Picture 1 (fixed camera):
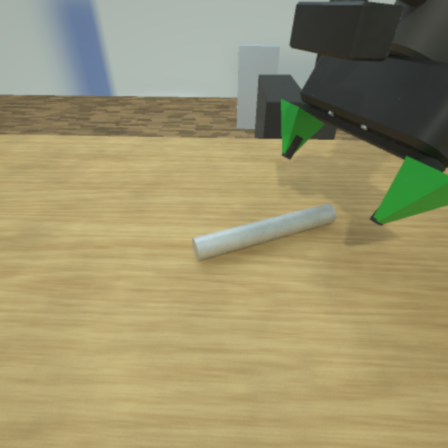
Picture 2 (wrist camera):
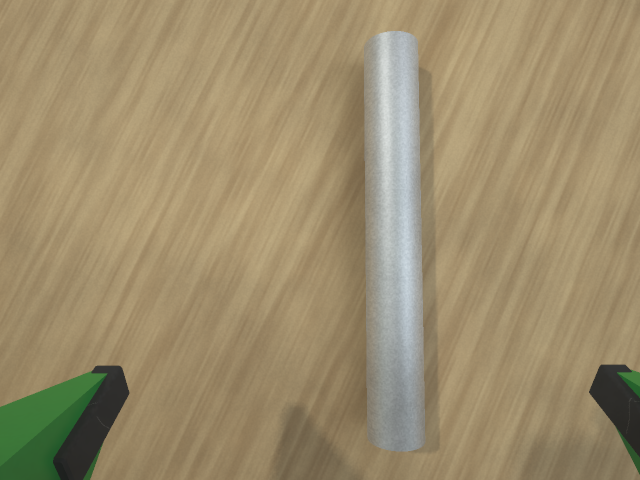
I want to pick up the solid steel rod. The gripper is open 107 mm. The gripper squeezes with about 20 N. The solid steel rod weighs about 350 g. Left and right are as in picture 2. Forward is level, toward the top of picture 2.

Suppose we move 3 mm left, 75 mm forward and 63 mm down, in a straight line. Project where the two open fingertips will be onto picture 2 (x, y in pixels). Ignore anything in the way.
(200, 143) and (466, 144)

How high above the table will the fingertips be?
-3 mm

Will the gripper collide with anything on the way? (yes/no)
yes

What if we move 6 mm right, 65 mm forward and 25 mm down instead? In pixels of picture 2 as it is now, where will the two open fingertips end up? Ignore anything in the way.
(194, 137) and (545, 137)

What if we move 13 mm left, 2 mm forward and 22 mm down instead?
(117, 349) and (494, 348)

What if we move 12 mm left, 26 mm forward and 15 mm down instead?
(113, 264) and (506, 263)

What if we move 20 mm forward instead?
(129, 290) and (588, 290)

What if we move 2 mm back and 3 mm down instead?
(131, 386) and (585, 384)
